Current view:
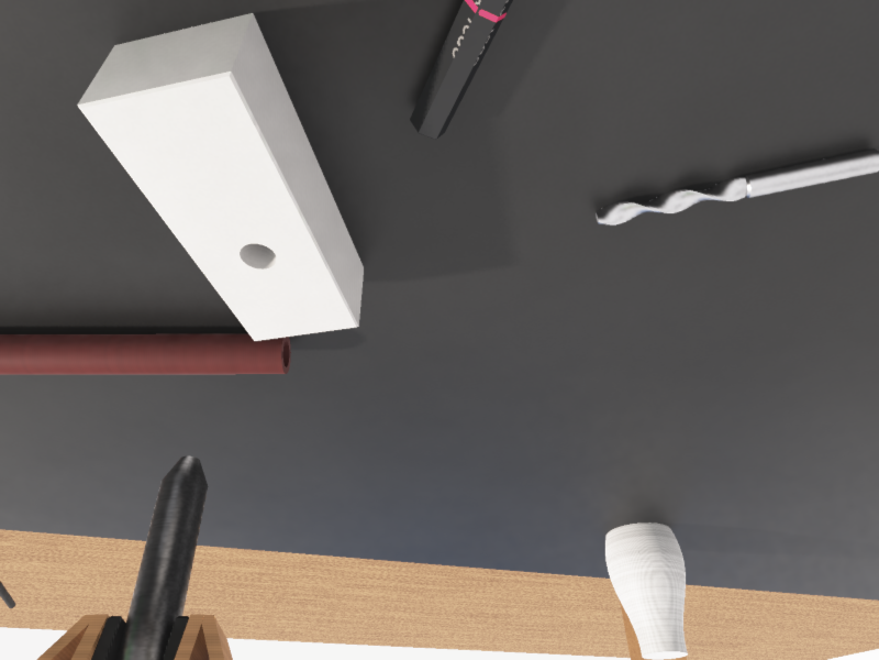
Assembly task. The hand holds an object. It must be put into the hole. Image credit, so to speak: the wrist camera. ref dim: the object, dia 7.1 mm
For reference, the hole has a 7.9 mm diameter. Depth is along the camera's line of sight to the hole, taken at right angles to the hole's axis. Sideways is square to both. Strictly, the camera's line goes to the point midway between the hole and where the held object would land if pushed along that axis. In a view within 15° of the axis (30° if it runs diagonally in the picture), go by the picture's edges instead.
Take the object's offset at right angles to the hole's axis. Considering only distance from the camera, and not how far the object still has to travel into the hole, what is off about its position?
It is too close to the camera

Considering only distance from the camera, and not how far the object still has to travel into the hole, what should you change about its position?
Move it farther from the camera

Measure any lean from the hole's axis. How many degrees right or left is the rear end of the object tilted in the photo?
2° right.

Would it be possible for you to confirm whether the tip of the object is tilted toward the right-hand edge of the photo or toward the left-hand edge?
It is tilted toward the left-hand edge.

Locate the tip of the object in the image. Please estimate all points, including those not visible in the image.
(190, 460)

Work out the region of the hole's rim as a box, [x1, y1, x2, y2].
[239, 243, 276, 269]

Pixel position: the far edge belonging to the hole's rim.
(255, 268)

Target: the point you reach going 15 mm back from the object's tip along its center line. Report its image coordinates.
(169, 554)

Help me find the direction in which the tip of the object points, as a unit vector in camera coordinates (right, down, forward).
[-0.04, -0.79, 0.61]

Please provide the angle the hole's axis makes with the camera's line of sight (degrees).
47

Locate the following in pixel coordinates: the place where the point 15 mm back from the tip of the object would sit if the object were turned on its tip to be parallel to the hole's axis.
(165, 554)

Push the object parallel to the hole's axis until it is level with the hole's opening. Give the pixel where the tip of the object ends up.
(245, 245)
